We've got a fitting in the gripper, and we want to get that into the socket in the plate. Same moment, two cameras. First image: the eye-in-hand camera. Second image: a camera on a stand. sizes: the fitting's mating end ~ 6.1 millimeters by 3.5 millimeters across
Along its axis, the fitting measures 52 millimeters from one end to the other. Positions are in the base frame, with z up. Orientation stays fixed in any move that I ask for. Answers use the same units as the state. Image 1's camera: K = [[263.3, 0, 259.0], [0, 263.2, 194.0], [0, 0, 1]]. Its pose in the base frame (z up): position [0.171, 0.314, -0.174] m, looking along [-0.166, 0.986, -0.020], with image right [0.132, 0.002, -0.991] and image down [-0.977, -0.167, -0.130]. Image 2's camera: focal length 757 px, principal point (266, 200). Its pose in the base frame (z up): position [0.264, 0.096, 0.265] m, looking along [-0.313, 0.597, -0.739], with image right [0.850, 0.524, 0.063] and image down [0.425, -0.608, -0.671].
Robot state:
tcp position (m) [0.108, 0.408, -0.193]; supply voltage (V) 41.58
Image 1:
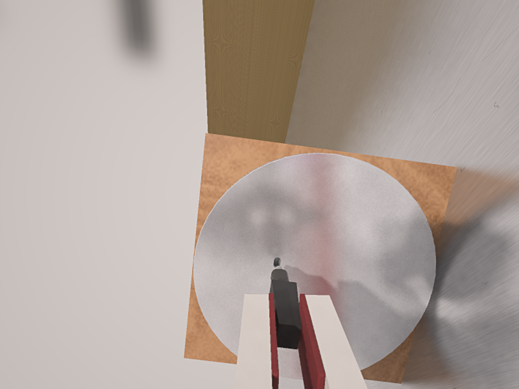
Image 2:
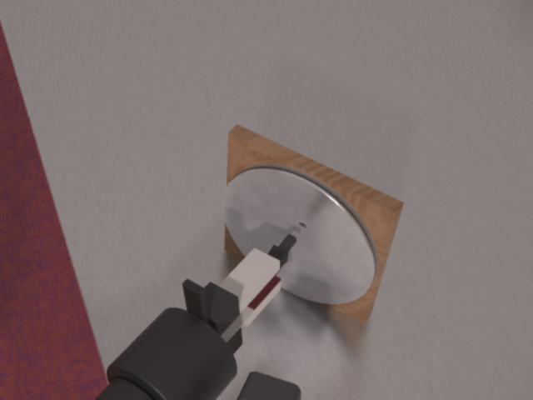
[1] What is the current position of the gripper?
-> [0.108, 0.408, -0.193]

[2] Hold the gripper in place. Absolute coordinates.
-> [0.108, 0.408, -0.193]
